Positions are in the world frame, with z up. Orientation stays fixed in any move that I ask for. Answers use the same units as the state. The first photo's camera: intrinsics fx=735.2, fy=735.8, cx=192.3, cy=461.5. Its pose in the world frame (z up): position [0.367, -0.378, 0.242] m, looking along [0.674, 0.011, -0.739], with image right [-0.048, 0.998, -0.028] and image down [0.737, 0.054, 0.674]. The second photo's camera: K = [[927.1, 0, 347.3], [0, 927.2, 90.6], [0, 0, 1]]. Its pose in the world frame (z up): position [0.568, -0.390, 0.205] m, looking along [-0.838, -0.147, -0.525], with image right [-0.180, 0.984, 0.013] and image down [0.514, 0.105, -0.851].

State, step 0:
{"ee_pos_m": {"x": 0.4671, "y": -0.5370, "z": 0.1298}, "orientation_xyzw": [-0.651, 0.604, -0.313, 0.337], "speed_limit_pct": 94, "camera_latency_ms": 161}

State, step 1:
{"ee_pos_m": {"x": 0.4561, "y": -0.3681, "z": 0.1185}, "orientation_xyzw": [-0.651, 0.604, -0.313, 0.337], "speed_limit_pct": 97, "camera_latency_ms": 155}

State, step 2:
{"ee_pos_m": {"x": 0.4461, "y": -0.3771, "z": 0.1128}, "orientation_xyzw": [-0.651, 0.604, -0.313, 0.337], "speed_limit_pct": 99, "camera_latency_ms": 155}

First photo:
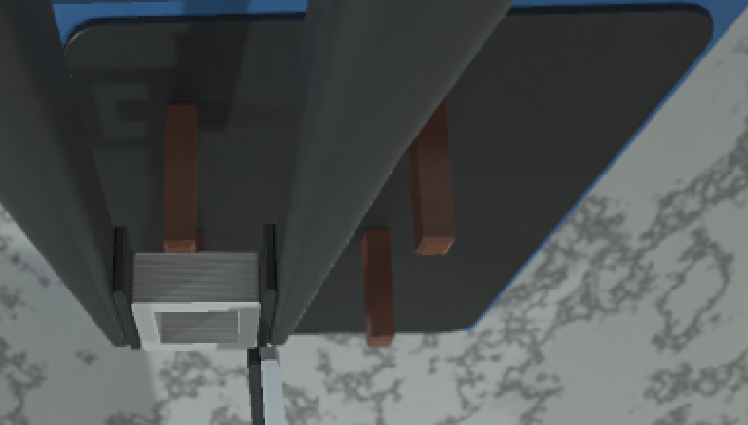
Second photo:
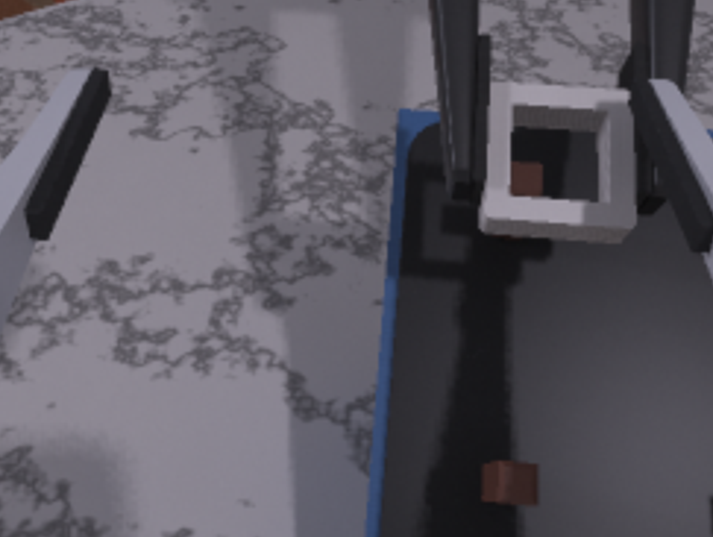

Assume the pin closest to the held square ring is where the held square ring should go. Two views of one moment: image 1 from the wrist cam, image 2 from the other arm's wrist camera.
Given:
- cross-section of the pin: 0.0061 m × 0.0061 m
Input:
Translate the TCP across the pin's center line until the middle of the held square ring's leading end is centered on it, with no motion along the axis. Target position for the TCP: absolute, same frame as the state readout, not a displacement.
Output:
{"x": 0.4459, "y": -0.3807, "z": 0.1132}
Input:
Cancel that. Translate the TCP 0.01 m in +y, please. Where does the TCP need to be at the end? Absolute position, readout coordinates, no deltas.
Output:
{"x": 0.4461, "y": -0.3671, "z": 0.1128}
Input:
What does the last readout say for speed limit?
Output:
99%
